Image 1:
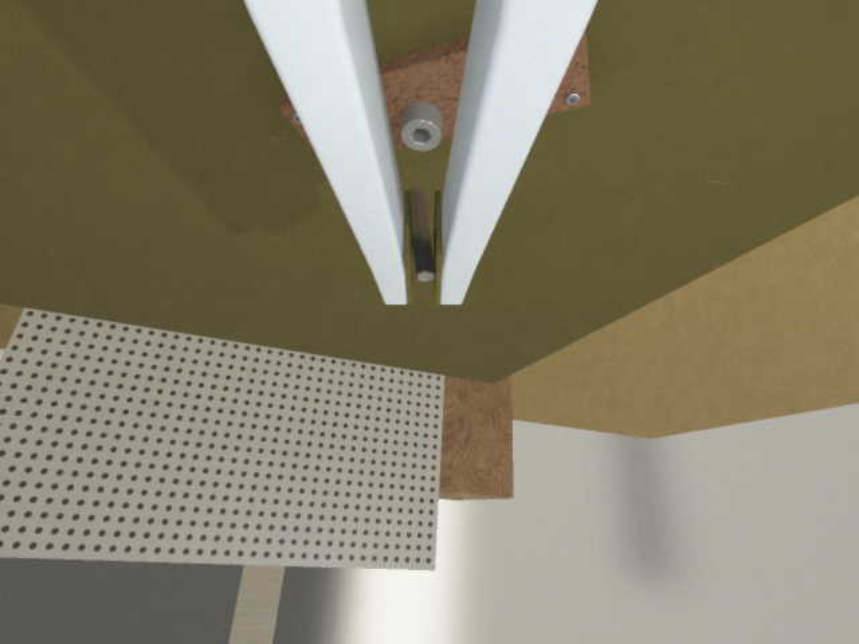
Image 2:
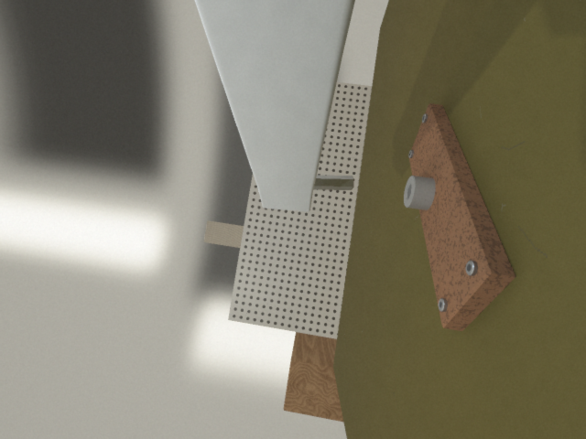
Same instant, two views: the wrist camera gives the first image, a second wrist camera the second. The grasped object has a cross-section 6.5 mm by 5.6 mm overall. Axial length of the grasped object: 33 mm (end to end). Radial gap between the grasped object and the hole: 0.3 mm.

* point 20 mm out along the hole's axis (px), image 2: (363, 185)
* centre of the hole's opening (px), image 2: (408, 191)
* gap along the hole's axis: 24.9 mm
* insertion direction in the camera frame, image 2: [0.99, 0.15, -0.07]
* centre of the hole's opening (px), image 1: (420, 136)
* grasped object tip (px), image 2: (352, 183)
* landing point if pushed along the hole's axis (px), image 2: (408, 190)
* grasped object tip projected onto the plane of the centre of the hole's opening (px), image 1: (420, 136)
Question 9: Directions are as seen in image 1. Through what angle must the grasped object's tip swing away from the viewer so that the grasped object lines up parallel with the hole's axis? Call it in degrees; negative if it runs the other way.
-4
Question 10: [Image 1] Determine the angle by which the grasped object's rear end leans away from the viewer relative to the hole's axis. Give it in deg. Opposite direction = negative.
-4
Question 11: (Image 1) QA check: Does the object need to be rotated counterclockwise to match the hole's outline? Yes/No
Yes
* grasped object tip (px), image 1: (415, 193)
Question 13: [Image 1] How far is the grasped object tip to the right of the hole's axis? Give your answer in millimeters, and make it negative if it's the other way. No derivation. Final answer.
-0.2
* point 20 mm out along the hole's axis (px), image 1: (416, 181)
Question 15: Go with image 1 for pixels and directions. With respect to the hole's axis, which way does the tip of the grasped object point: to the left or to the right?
left
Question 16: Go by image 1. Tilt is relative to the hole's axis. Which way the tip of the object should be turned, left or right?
It should be turned to the right.
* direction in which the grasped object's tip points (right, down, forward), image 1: [-0.11, -0.89, 0.44]
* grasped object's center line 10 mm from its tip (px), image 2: (330, 182)
